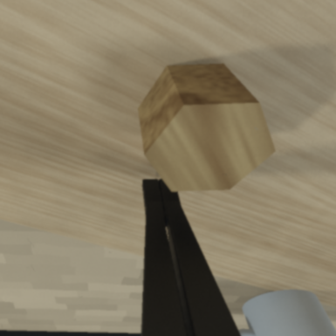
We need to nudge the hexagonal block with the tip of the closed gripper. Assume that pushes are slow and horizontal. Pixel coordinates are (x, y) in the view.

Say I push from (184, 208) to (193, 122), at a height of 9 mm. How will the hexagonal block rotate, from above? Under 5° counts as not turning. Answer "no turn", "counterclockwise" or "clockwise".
no turn
